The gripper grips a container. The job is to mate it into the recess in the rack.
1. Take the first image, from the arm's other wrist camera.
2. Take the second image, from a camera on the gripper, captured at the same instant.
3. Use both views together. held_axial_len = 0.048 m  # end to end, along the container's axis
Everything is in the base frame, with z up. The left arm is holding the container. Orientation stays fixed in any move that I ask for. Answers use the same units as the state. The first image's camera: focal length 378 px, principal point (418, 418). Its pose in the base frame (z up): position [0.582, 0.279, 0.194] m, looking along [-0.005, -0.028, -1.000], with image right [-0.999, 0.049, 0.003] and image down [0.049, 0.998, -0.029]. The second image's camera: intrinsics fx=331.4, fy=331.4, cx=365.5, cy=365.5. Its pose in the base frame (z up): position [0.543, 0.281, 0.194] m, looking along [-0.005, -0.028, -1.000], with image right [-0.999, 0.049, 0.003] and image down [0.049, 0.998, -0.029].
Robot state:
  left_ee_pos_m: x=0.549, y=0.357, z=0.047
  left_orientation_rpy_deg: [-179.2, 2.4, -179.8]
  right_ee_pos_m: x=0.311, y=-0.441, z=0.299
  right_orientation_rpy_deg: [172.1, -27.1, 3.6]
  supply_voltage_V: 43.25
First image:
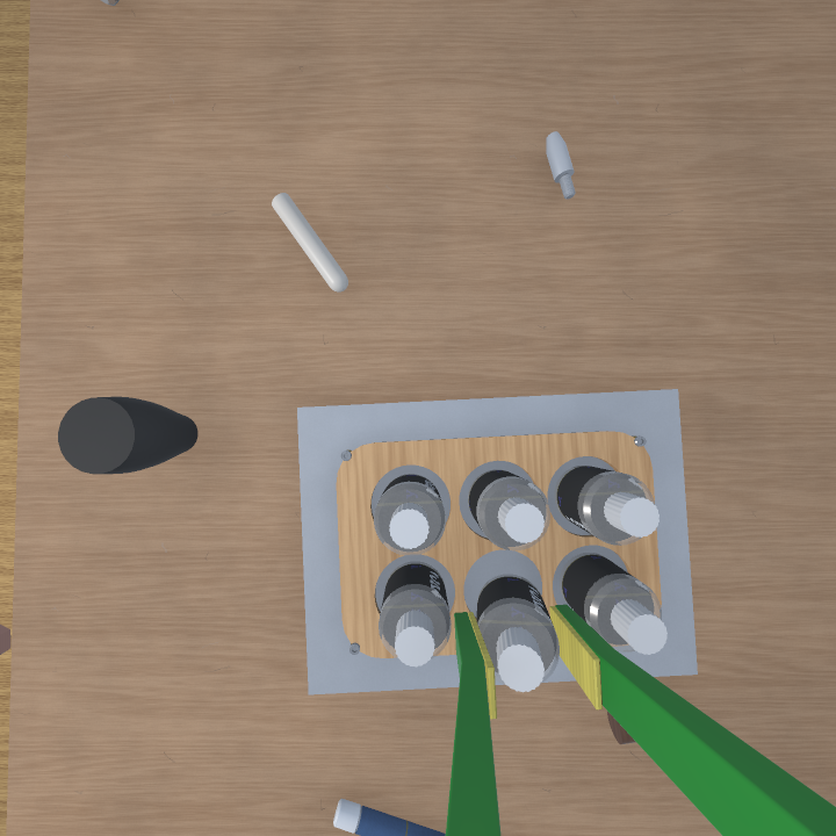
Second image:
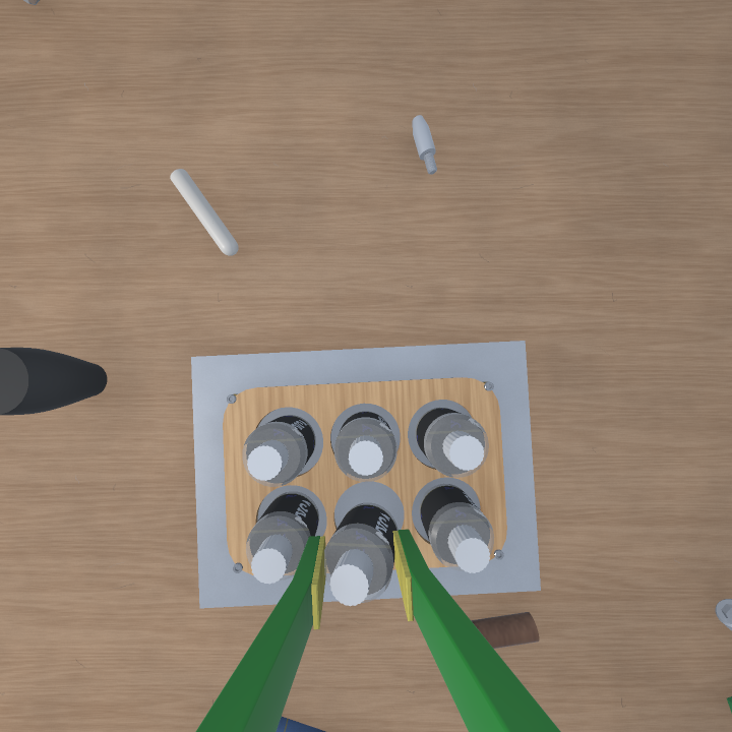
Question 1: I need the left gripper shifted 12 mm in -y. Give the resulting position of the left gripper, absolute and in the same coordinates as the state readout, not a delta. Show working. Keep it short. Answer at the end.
Now at x=0.549, y=0.357, z=0.047
Move by x=0.000, y=-0.012, z=0.000
x: 0.549 + 0.000 = 0.549
y: 0.357 - 0.012 = 0.345
z: 0.047 + 0.000 = 0.047
Answer: x=0.549, y=0.345, z=0.047
